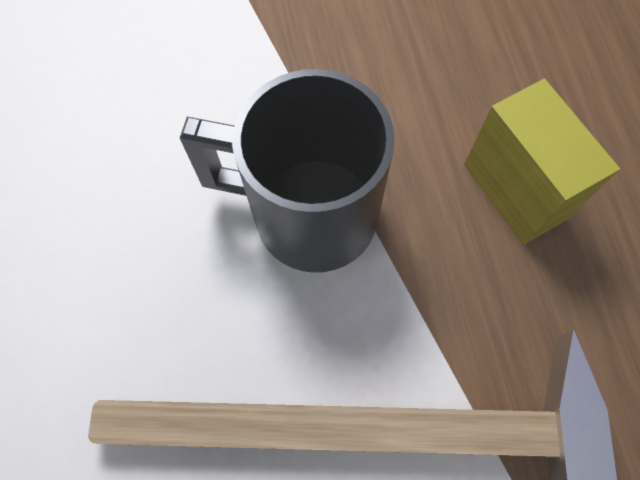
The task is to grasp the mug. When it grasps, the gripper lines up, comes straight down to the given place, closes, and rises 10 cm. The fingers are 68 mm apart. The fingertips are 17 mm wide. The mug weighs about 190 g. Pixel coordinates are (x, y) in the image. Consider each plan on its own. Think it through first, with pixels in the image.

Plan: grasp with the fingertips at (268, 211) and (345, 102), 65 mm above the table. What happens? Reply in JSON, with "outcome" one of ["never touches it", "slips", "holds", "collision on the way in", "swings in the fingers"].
Way in: a finger hits the mug at (249, 183).
Answer: {"outcome": "collision on the way in"}

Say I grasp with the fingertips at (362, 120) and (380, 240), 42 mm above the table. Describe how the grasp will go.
Way in: clear.
The fingers overlap it by 45 mm from their tips.
They meet a corner or a slope.
That's too steep for friction to hold.
Answer: It slips out as the fingers close.

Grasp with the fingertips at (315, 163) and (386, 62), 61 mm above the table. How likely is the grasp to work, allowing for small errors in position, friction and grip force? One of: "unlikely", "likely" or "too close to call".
Way in: clear.
The fingers overlap it by 26 mm from their tips.
Width at the pads: 4 mm
Once gripped, the pads press on it about 10° from head-on.
Weight: about 190 g
Center of mass: (303, 183), 36 mm horizontally from the middle of where it's gripped
The pads can hold that.
Answer: likely

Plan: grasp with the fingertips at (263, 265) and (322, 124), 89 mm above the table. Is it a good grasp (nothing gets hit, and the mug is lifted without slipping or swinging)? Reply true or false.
Way in: clear.
Between the pads: nothing. They close 2 mm short of it.
Answer: false

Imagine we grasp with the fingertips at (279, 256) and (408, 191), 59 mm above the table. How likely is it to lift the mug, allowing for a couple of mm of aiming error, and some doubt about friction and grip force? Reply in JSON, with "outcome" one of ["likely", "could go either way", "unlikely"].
Way in: clear.
The fingers overlap it by 28 mm from their tips.
They only catch its edge, so the first finger pushes it aside.
Answer: {"outcome": "unlikely"}

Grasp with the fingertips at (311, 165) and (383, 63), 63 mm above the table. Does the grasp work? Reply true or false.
Way in: clear.
The fingers overlap it by 24 mm from their tips.
Width at the pads: 4 mm
Once gripped, the pads press on it about 10° from head-on.
Weight: about 190 g
Center of mass: (303, 183), 35 mm horizontally from the middle of where it's gripped
The pads can hold that.
Answer: true
